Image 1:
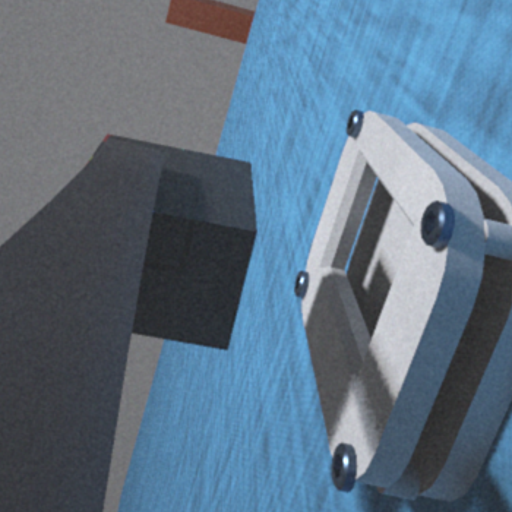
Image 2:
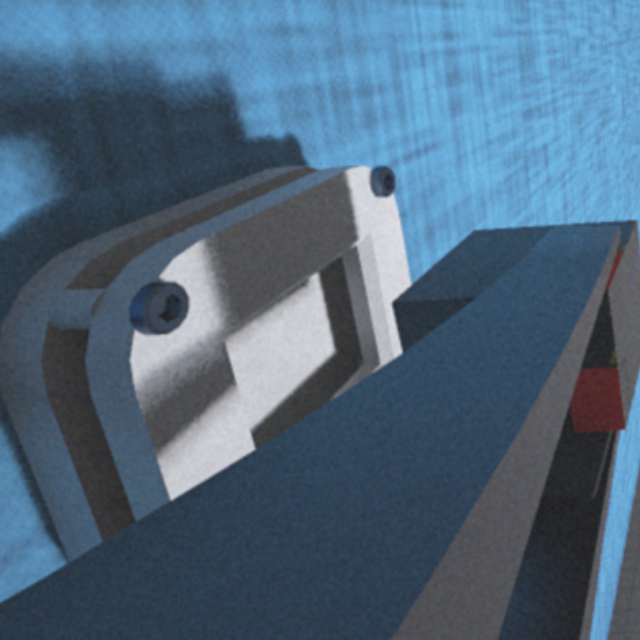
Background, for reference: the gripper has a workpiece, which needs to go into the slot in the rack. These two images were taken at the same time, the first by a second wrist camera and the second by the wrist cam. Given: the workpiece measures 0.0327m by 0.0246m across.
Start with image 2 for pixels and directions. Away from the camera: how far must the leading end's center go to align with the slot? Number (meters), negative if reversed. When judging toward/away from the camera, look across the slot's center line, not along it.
+0.0023

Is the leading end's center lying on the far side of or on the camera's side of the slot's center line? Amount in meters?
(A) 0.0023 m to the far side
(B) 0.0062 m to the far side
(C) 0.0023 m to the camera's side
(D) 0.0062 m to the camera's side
C

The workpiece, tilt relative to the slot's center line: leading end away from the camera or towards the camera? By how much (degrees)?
away, 2°

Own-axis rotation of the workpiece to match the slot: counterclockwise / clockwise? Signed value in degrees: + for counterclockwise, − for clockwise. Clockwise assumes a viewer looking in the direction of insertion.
+2

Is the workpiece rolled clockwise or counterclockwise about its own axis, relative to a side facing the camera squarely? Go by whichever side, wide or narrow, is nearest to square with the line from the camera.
counterclockwise

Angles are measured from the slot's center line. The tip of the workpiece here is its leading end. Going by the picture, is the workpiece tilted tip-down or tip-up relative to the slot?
tip-down

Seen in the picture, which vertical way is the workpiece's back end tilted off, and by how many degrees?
Up, 3°
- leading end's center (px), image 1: (240, 246)
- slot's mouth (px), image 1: (357, 250)
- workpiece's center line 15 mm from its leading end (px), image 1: (169, 232)
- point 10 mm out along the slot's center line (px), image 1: (310, 239)
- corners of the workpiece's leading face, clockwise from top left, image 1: (251, 162), (257, 231), (227, 350), (228, 256)
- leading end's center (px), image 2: (450, 323)
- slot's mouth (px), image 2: (327, 353)
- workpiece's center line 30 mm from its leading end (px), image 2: (614, 314)
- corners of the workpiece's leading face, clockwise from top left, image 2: (391, 302), (474, 229), (493, 339), (422, 441)
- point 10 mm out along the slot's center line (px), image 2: (381, 352)
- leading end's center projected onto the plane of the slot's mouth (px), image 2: (323, 325)
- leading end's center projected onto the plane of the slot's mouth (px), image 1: (348, 272)

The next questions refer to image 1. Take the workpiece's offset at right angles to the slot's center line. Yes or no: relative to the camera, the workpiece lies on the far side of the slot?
Yes

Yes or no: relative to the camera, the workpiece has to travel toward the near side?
Yes
